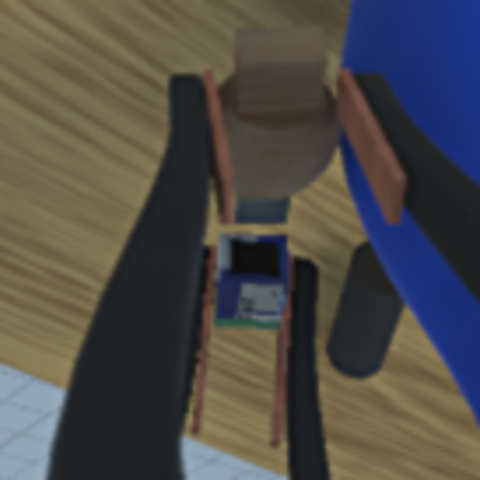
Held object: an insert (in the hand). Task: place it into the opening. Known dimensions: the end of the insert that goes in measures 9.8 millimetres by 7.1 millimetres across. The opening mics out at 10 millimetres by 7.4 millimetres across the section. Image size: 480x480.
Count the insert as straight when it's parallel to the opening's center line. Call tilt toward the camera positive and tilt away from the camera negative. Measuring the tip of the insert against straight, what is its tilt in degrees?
-3°
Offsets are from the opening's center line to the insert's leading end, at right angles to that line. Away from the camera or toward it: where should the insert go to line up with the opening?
Toward it
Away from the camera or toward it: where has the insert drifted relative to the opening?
Away from it
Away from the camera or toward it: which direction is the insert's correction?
Toward the camera.
